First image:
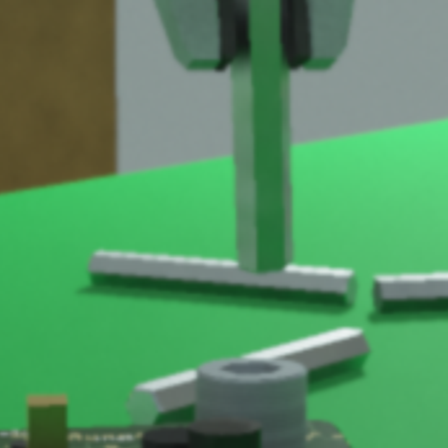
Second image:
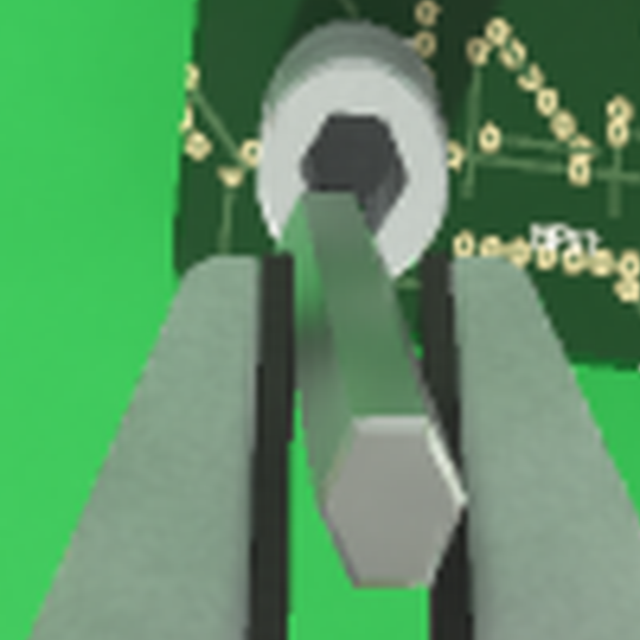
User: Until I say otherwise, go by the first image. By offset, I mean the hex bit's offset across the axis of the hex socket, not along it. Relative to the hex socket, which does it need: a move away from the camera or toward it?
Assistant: toward
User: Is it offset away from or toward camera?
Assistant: Away
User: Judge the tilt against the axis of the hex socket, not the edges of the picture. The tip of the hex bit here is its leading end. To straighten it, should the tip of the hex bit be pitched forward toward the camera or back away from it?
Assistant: The tip should be pitched forward toward the camera.
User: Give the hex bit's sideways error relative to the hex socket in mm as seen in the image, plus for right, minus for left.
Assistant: +2 mm
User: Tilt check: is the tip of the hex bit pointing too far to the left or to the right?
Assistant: right
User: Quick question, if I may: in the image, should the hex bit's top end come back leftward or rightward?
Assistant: It should come back 2° rightward.
